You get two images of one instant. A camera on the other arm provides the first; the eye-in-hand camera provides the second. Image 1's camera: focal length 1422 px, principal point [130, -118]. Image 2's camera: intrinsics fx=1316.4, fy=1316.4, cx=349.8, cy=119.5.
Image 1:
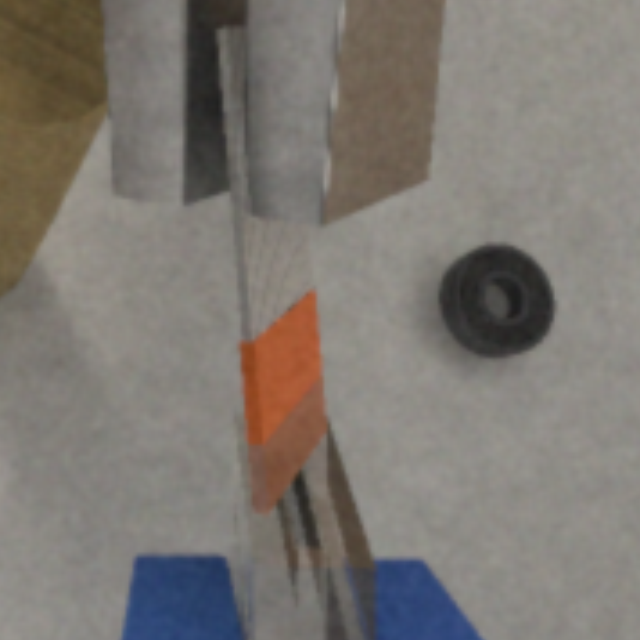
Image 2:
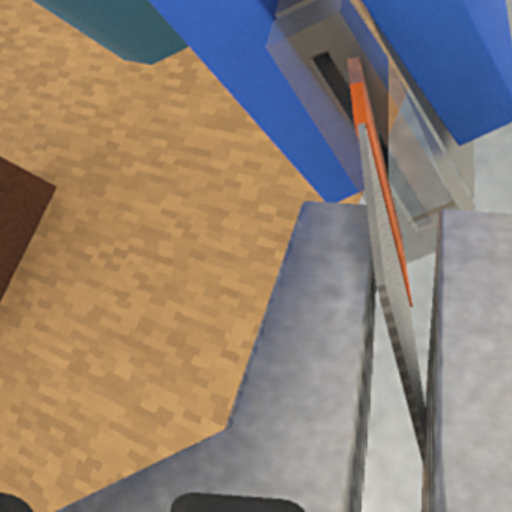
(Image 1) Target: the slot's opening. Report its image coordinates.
[295, 481]

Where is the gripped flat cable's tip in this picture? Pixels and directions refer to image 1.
[293, 468]

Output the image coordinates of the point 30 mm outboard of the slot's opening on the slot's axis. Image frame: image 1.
[300, 25]

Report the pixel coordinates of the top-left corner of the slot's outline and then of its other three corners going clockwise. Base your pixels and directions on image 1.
[273, 429], [293, 429], [322, 545], [297, 545]

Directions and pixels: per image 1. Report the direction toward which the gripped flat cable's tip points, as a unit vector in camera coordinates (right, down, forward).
[0.07, 0.99, -0.12]

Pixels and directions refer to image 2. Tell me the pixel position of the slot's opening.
[374, 144]

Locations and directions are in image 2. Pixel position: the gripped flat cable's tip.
[375, 150]

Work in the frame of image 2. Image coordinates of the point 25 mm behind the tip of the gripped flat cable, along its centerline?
[402, 349]

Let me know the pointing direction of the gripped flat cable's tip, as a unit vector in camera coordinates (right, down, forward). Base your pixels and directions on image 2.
[-0.06, -0.53, 0.84]

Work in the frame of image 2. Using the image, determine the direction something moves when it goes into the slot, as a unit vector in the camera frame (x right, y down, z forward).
[0.07, -0.50, 0.86]

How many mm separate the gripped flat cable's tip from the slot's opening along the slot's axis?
0.8 mm

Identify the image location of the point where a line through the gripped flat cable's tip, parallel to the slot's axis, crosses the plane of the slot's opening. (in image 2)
[376, 145]

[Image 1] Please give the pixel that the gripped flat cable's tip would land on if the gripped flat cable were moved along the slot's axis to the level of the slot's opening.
[293, 481]

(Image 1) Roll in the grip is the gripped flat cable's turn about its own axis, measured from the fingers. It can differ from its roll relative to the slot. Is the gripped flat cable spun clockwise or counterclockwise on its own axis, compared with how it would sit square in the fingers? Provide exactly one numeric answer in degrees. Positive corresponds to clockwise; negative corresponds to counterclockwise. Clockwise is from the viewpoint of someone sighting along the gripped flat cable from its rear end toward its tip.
-13.4

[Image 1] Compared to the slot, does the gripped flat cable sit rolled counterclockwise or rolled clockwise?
clockwise

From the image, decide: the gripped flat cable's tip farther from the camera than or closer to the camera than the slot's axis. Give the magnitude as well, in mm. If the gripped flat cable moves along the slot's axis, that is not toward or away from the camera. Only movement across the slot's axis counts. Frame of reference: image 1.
farther, 0.1 mm

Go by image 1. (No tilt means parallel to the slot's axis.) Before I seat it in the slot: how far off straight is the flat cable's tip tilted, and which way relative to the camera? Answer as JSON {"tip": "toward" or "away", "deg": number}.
{"tip": "toward", "deg": 5.1}

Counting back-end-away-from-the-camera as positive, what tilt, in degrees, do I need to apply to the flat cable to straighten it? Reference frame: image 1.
-5.1 degrees

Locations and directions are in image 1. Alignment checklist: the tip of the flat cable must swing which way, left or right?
left

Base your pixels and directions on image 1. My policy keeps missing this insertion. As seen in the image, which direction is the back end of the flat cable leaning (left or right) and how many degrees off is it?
Left, 5.7 degrees
